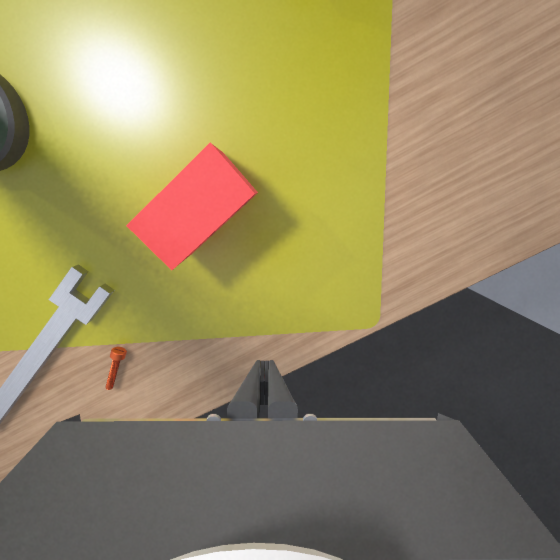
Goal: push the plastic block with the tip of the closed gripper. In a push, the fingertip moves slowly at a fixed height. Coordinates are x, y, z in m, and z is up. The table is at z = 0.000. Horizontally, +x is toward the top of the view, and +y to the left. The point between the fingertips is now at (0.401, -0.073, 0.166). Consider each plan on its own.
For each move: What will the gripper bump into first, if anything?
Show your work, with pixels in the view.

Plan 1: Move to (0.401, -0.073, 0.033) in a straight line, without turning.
Path of the gripper's tip: (264, 371) to (267, 292)
Height above the table: 0.166 m to 0.033 m
Nothing is in the way.
Answer: Nothing

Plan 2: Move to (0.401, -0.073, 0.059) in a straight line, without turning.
Path of the gripper's tip: (264, 371) to (267, 301)
Height above the table: 0.166 m to 0.059 m
Nothing is in the way.
Answer: Nothing
